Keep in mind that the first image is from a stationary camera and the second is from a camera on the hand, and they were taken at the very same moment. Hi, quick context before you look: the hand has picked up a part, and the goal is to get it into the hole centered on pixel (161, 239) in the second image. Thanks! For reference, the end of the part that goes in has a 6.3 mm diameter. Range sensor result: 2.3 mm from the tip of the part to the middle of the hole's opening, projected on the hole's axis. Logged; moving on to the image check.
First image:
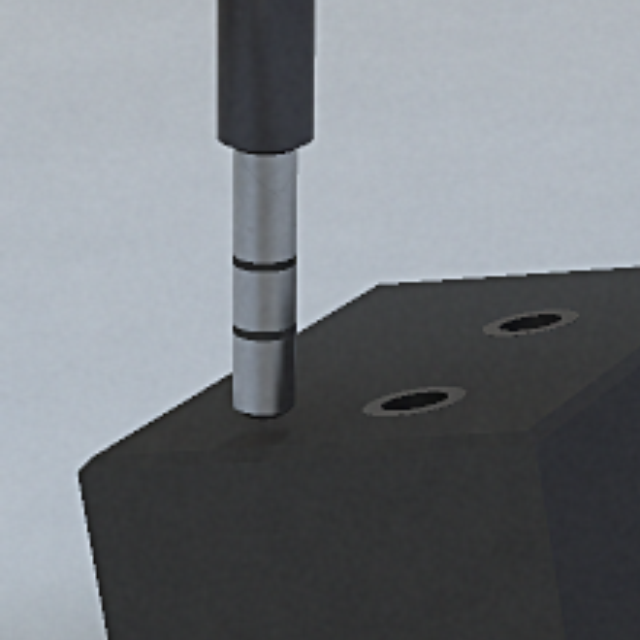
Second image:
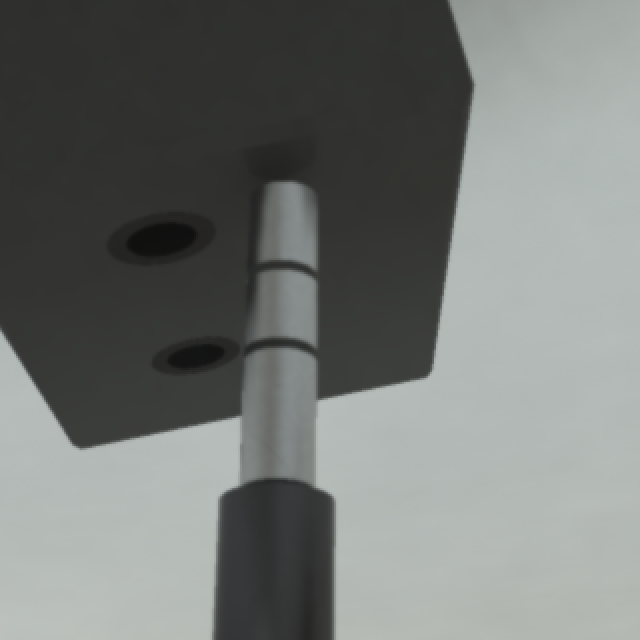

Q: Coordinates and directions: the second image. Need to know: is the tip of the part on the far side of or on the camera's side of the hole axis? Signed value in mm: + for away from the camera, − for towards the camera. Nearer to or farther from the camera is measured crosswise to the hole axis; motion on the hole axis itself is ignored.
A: -9.2

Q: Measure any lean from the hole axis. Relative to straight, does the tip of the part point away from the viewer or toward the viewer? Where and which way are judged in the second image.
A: away

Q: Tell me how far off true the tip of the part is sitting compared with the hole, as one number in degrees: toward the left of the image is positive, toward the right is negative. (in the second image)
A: -12°

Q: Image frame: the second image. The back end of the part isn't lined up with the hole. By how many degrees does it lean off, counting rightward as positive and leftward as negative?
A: -12°
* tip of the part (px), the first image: (264, 411)
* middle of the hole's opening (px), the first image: (414, 401)
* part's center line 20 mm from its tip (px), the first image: (265, 229)
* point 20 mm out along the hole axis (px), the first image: (384, 217)
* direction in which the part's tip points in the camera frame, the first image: [-0.08, 0.95, 0.29]
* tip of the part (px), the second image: (284, 191)
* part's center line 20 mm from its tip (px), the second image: (279, 389)
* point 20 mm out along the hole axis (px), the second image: (195, 428)
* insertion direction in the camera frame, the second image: [-0.21, -0.89, 0.41]
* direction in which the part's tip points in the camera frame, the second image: [0.00, -0.88, 0.47]
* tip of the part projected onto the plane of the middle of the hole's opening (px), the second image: (279, 169)
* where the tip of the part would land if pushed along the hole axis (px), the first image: (267, 433)
